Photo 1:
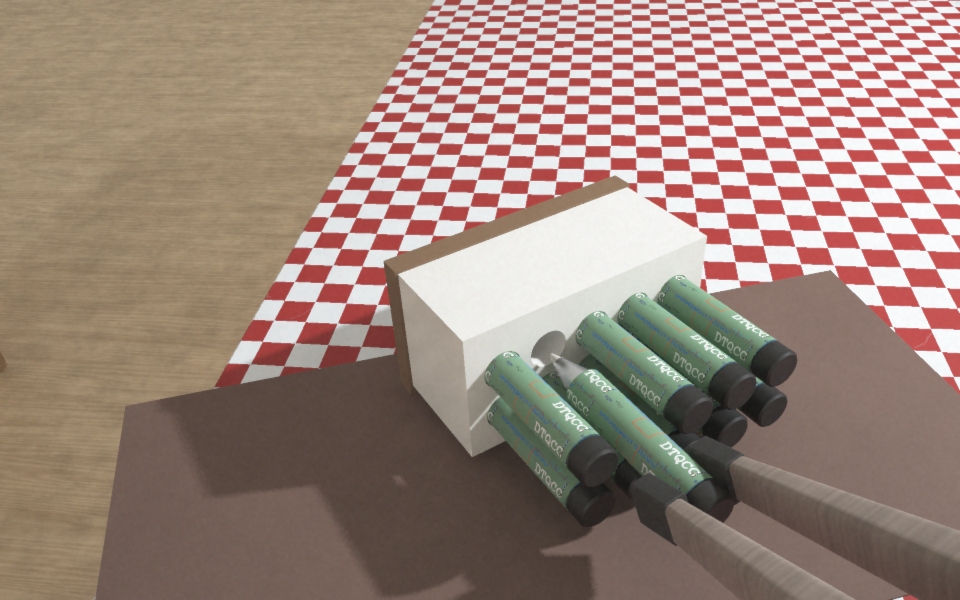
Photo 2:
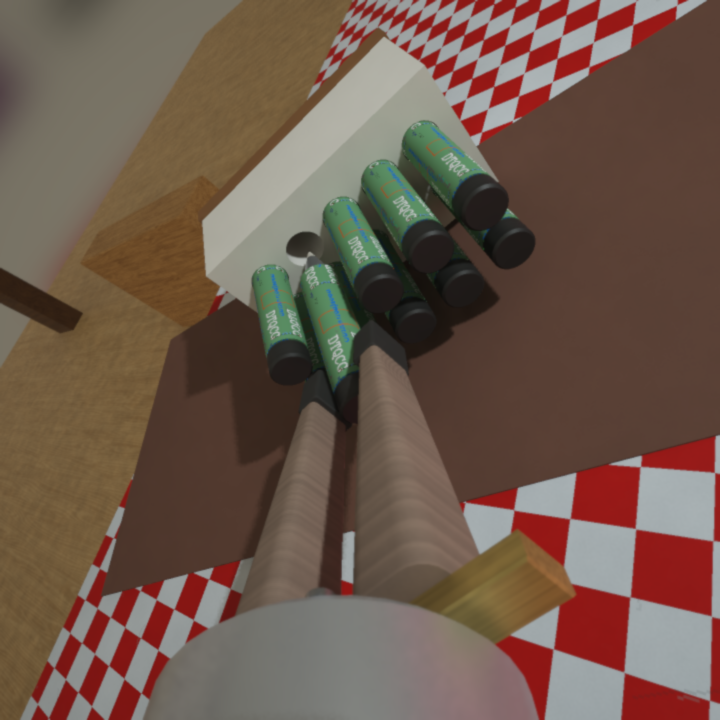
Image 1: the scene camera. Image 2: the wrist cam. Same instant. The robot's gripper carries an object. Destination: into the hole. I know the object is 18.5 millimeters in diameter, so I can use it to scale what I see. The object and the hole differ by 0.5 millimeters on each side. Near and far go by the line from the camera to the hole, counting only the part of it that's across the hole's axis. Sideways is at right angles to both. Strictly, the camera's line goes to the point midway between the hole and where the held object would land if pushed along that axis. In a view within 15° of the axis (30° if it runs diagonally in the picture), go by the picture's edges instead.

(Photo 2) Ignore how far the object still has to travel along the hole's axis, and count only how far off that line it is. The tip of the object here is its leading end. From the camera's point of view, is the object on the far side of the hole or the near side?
The far side
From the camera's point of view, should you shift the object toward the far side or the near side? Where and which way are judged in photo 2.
The near side
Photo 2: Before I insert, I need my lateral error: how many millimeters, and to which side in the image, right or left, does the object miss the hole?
1 mm, right
